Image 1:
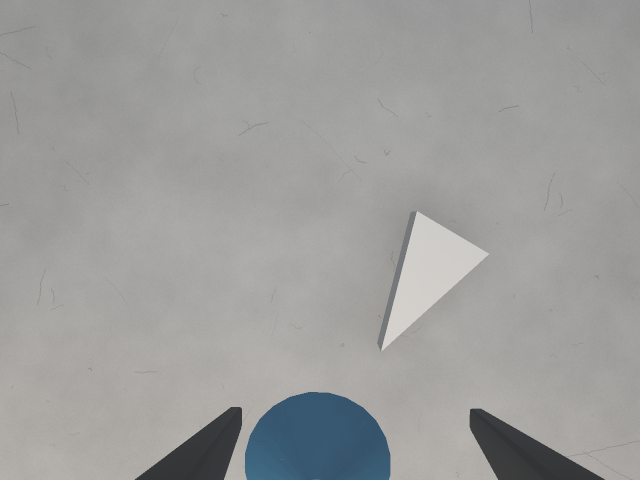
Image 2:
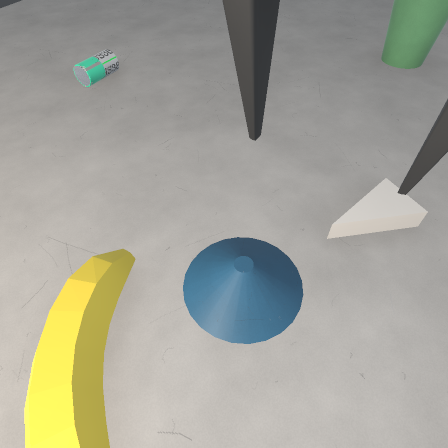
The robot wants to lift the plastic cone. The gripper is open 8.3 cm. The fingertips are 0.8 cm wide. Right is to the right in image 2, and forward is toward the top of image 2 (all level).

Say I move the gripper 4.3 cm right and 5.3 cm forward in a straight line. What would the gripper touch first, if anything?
Nothing
